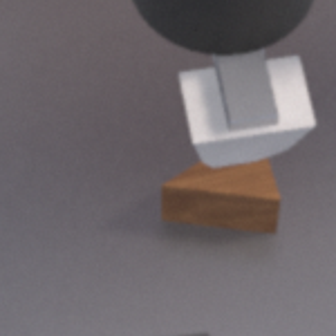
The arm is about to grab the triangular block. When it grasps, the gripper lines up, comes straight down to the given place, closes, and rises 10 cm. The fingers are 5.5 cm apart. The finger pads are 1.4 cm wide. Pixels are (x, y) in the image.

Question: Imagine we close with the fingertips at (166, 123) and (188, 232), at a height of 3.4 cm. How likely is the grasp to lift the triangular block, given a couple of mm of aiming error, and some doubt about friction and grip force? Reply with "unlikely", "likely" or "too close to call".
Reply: too close to call
